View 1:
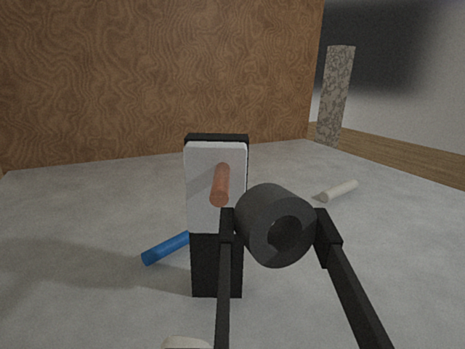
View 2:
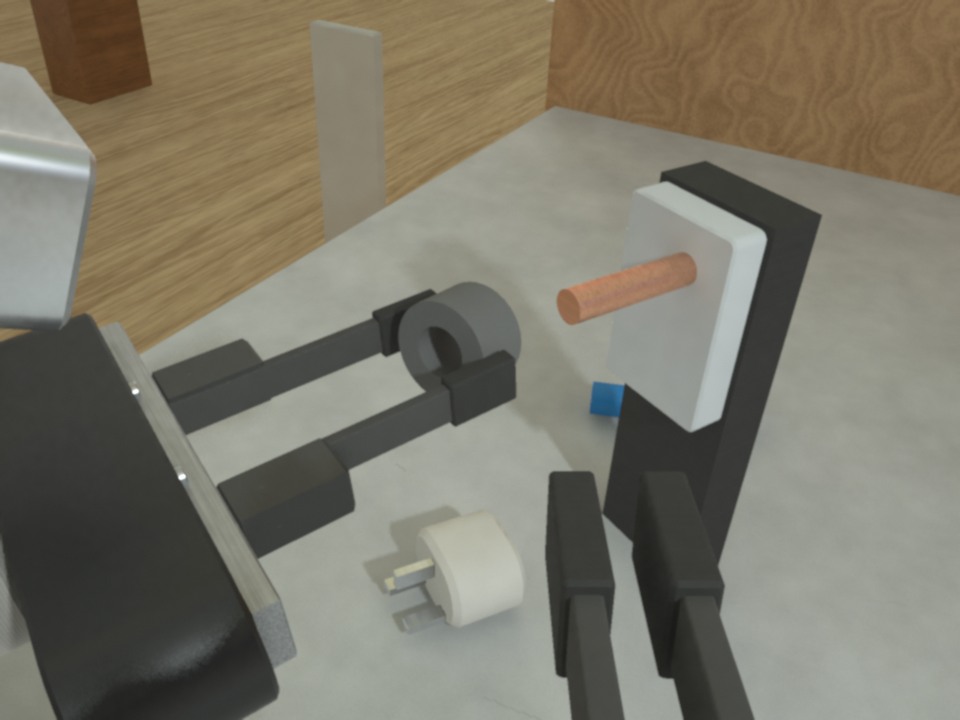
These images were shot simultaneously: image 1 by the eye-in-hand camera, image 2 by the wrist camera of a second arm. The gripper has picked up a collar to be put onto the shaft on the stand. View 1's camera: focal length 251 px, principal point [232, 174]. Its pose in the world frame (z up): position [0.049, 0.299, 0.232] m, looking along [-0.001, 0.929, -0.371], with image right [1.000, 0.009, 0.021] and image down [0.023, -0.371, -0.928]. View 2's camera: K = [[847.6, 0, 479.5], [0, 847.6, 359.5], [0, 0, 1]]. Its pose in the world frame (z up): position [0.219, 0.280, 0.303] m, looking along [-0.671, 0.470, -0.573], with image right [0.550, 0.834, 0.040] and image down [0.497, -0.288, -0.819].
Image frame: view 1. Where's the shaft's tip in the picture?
[218, 198]

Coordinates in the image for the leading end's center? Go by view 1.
[263, 214]

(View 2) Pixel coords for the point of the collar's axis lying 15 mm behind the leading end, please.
[444, 349]

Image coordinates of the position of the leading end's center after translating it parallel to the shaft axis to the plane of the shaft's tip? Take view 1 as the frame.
[254, 171]

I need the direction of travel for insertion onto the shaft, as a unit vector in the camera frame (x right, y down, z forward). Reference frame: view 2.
[0.83, -0.29, 0.47]

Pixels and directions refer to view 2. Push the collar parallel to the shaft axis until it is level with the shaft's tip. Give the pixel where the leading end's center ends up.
[619, 285]

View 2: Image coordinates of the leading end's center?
[479, 330]

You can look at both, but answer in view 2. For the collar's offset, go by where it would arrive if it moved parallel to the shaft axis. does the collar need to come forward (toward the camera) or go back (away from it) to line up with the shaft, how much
back, 28.5 mm

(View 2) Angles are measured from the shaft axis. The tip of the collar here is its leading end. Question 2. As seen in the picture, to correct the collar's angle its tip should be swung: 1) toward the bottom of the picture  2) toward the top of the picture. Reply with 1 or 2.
1

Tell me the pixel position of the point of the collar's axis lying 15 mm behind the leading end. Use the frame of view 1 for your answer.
[282, 231]

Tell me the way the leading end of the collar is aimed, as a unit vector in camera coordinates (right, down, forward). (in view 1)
[-0.34, -0.26, 0.91]

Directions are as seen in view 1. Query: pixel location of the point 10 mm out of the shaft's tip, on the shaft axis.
[217, 206]

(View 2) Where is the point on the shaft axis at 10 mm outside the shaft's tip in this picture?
[543, 315]

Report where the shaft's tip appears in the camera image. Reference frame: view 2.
[568, 307]

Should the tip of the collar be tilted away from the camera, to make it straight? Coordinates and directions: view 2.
No

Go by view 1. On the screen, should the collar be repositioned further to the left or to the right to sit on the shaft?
It should be repositioned further to the left.

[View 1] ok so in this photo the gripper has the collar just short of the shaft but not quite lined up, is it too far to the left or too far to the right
too far to the right
